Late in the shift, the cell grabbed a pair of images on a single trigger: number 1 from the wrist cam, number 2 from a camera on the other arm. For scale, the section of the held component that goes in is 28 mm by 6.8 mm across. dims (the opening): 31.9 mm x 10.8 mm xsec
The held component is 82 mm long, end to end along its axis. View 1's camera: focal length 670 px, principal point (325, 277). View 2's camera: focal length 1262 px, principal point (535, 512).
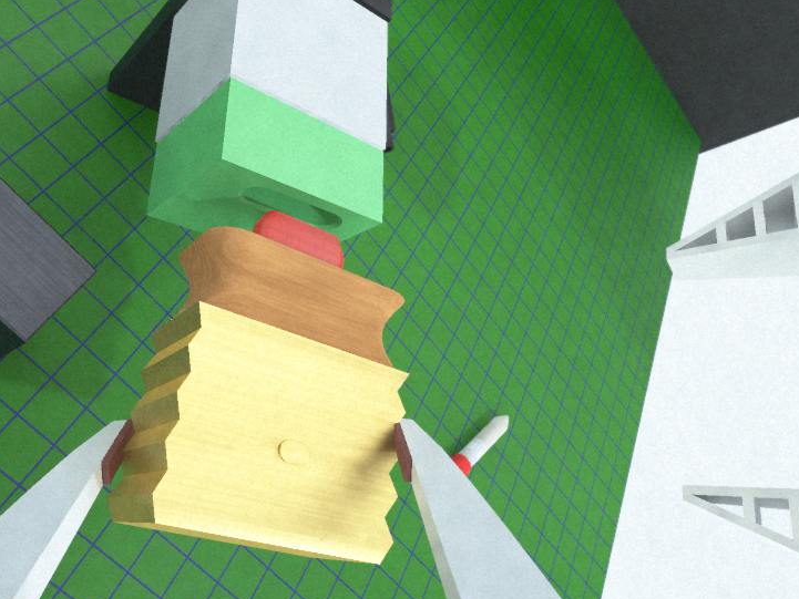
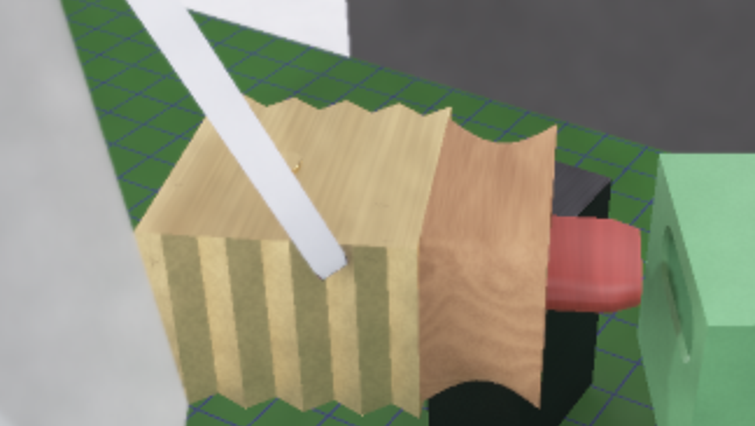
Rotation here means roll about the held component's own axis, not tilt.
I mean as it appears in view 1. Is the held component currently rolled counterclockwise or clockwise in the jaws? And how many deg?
clockwise, 31°
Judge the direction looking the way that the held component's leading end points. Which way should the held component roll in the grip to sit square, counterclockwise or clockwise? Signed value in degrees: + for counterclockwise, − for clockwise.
31
